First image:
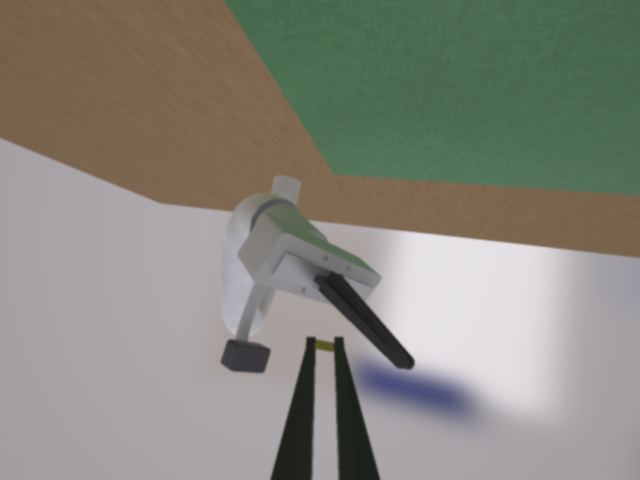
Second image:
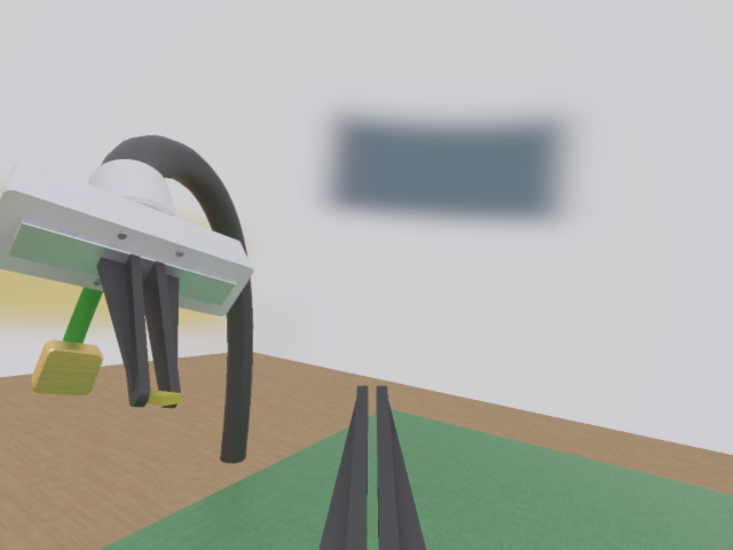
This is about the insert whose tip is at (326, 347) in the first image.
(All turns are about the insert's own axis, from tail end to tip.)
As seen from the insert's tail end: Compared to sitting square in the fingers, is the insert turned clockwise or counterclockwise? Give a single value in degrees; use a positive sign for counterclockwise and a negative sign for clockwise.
-11
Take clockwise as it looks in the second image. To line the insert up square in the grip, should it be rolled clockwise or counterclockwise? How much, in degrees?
11 degrees clockwise
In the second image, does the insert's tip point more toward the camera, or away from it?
Toward
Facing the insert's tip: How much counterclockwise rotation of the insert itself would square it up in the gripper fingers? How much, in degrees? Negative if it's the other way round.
-11
